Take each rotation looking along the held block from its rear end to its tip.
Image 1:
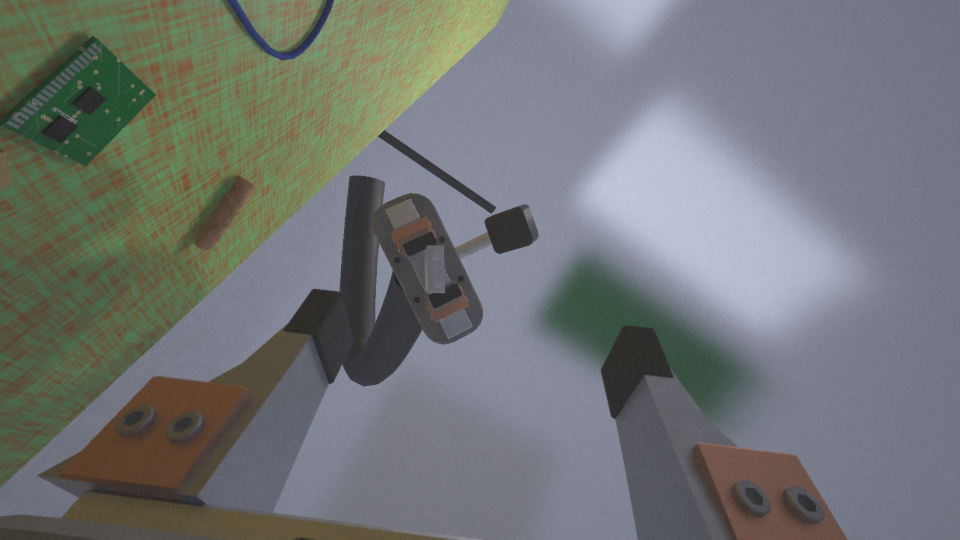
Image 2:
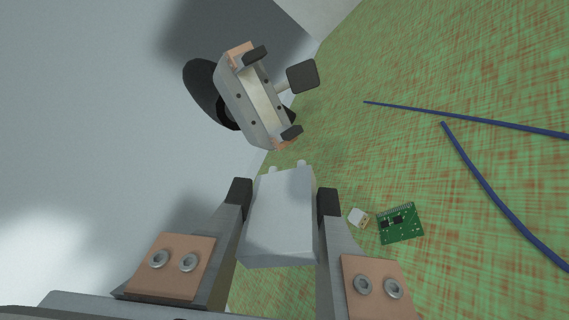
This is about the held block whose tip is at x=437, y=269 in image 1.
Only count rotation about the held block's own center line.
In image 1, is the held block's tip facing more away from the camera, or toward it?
Toward
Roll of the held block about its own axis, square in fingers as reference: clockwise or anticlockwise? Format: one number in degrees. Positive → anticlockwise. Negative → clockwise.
+24
